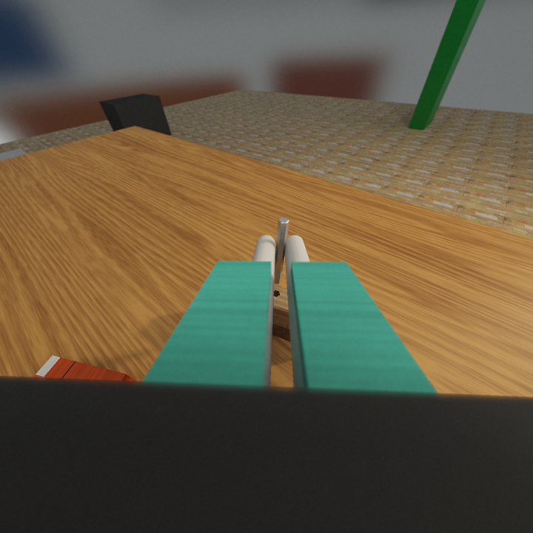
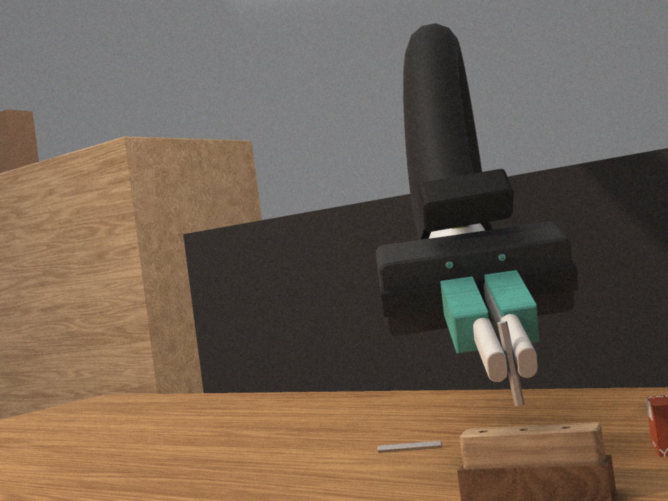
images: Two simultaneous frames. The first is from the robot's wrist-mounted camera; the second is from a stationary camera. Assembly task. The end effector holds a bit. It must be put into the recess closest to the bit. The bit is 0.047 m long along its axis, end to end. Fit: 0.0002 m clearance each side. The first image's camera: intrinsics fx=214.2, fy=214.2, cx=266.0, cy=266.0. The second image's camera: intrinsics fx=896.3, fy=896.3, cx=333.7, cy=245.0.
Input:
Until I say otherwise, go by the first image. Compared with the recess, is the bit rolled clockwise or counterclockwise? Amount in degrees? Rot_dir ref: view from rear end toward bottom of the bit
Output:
Hard to tell from this view: somewhere between 14° counterclockwise and 51° counterclockwise. I'd look again from closer, or from another side.
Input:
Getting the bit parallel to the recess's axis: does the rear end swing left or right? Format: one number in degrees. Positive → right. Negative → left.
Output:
-5
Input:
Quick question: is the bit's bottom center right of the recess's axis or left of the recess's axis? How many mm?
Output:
Right, 0.8 mm
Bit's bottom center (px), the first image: (276, 281)
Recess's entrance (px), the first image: (275, 293)
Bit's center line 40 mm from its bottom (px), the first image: (282, 231)
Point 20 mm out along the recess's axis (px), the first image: (275, 274)
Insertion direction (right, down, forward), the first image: [0.04, 0.69, 0.73]
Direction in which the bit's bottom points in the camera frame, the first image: [-0.04, 0.71, 0.71]
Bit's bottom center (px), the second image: (519, 405)
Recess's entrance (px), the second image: (524, 429)
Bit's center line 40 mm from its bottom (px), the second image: (504, 334)
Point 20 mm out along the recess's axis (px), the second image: (519, 393)
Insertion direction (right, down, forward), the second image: [0.13, 0.99, -0.01]
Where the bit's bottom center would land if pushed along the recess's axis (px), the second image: (523, 429)
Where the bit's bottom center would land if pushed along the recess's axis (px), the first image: (277, 293)
